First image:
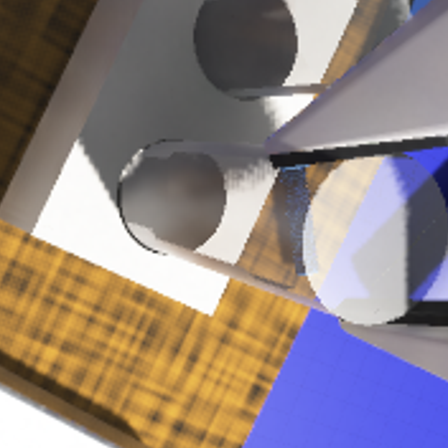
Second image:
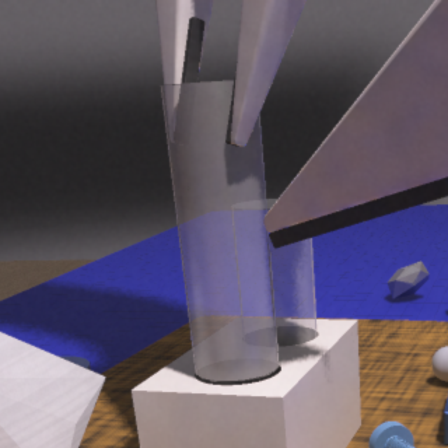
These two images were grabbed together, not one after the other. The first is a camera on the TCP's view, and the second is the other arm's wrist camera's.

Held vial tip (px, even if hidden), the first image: [173, 197]
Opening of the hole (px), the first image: [173, 197]
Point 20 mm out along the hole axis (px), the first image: [208, 205]
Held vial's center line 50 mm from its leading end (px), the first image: [275, 217]
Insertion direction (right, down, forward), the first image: [-0.46, -0.17, 0.87]
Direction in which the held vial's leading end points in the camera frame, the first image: [-0.46, -0.17, 0.87]
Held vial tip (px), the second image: [237, 370]
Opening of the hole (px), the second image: [238, 371]
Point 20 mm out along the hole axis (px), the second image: [231, 308]
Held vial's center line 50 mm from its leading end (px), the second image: [221, 205]
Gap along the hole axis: 0.2 mm
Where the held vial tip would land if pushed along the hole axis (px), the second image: [237, 371]
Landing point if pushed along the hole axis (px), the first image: [173, 197]
